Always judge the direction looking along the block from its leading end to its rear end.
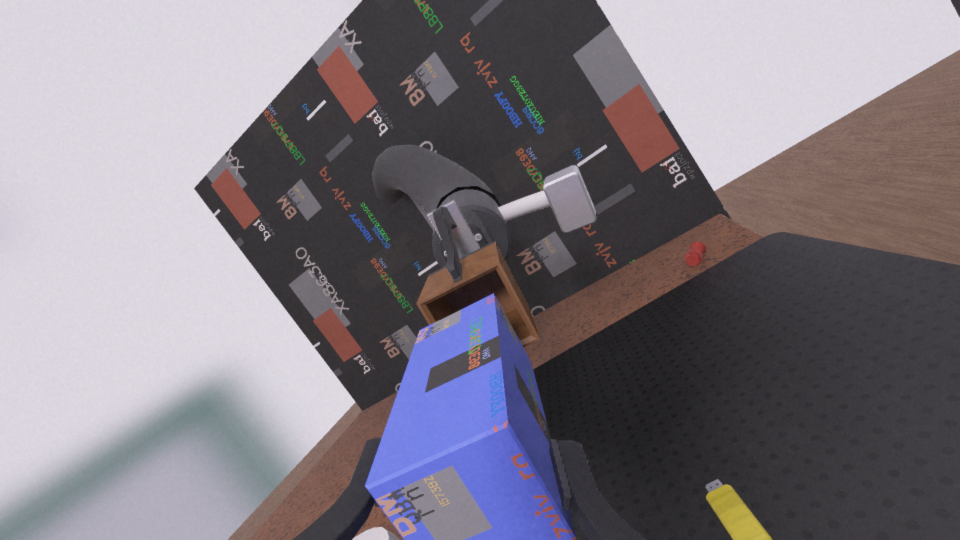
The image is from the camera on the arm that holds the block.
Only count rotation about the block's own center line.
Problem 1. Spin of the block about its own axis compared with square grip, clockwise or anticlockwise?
clockwise

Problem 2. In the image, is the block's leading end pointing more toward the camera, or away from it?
away

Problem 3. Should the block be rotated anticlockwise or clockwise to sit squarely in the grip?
anticlockwise
